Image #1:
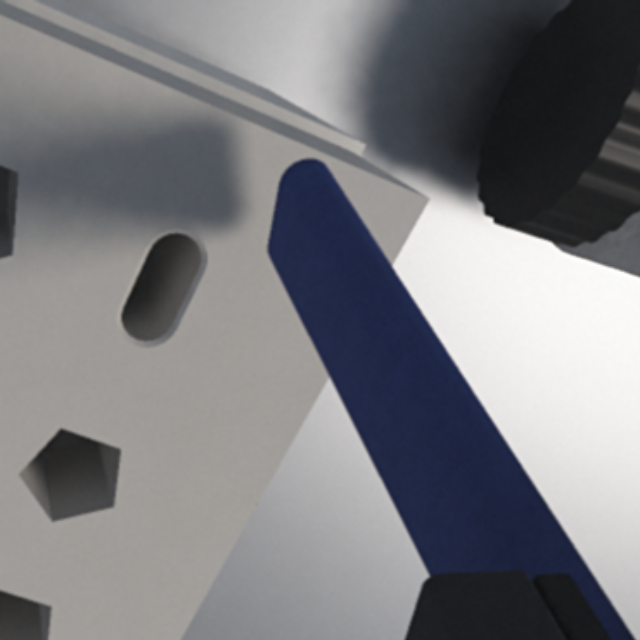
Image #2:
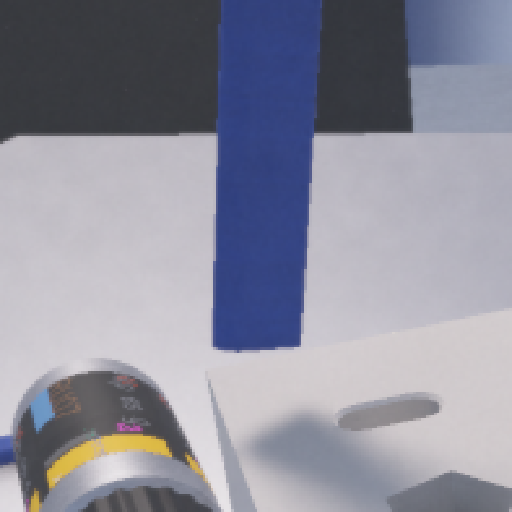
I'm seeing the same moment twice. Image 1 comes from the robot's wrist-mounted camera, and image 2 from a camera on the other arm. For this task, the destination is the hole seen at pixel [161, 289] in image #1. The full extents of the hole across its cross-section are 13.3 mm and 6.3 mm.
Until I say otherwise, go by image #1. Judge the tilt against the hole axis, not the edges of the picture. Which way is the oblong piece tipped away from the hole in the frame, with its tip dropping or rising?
rising
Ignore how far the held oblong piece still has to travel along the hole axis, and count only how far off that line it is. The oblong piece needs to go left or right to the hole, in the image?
Left
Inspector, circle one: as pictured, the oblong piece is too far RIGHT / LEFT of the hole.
Right
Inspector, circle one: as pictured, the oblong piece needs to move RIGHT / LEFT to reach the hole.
Left
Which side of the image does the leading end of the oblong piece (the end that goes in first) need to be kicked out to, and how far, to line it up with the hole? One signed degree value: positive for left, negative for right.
-3°
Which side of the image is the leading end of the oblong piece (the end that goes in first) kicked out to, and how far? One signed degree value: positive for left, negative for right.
3°
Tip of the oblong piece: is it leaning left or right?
Left.
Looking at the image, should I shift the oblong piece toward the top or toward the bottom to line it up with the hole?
Shift it toward the bottom of the image.
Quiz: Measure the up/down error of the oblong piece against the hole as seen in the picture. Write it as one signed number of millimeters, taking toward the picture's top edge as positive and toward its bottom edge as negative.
+11 mm
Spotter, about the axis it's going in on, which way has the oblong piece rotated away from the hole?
Counterclockwise
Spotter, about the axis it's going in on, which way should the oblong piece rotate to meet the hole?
Clockwise
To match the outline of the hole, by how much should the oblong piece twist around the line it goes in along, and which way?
Clockwise, 23°.
